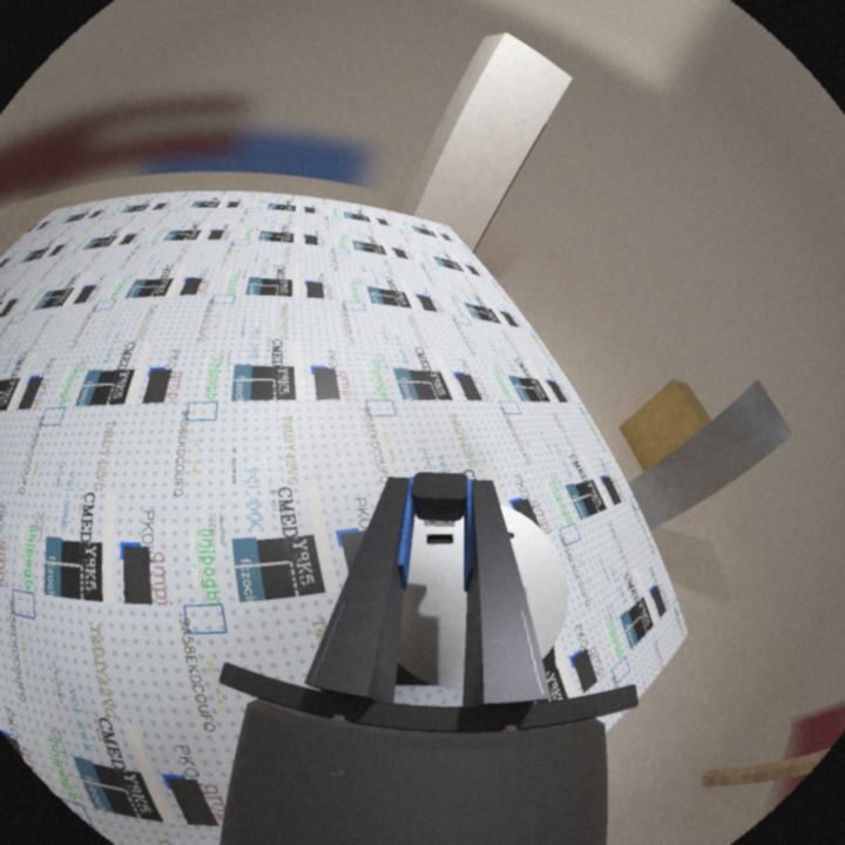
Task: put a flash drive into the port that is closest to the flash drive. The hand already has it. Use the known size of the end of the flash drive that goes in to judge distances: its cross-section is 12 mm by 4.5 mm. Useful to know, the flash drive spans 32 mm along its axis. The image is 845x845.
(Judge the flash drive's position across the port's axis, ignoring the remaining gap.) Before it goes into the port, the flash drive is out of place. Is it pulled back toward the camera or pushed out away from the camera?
Pulled back

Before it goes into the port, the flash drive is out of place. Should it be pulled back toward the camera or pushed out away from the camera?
Pushed out

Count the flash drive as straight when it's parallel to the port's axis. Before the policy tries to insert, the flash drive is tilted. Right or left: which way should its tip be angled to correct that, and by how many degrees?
Left, 3 degrees

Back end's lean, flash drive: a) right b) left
b

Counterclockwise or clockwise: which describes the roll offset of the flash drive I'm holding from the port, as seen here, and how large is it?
Clockwise, 5°.

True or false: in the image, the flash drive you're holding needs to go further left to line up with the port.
False

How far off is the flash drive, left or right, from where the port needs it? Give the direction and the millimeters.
1.7 mm left
